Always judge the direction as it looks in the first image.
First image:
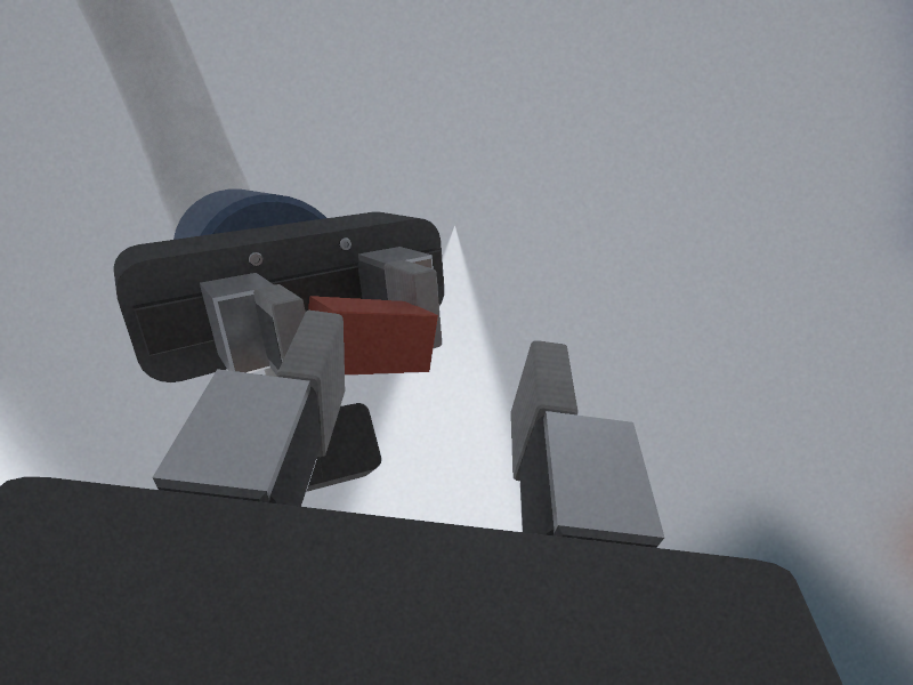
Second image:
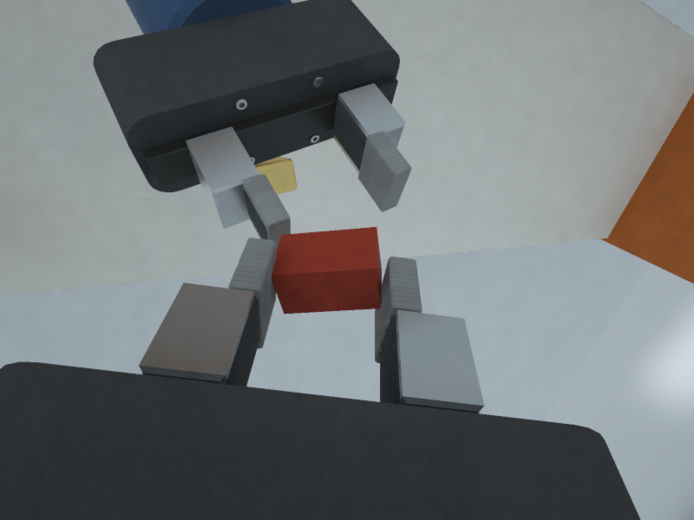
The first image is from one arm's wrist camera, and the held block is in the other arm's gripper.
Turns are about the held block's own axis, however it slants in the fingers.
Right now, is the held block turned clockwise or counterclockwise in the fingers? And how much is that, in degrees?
Clockwise, 15.4°
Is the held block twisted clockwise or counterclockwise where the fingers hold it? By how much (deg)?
Clockwise, 15.4°
